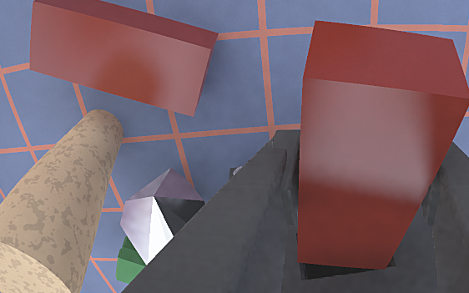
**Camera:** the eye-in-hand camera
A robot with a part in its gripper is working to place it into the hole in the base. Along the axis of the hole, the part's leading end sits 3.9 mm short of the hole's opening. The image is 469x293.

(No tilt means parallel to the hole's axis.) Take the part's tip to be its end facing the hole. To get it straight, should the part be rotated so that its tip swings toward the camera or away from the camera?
Toward the camera

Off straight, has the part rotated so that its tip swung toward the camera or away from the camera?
Away from the camera

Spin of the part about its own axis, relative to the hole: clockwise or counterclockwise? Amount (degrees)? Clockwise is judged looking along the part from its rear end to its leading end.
clockwise, 12 deg

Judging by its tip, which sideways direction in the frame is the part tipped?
Left

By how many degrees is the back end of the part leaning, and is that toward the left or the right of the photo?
8°, toward the right.

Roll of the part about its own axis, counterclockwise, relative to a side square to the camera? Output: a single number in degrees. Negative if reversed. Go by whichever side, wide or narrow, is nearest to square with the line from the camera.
10
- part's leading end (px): (342, 241)
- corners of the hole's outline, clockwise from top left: (299, 234), (378, 222), (392, 264), (304, 277)
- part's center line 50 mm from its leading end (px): (372, 122)
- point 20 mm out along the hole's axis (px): (341, 202)
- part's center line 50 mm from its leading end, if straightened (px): (334, 87)
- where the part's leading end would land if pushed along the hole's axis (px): (343, 249)
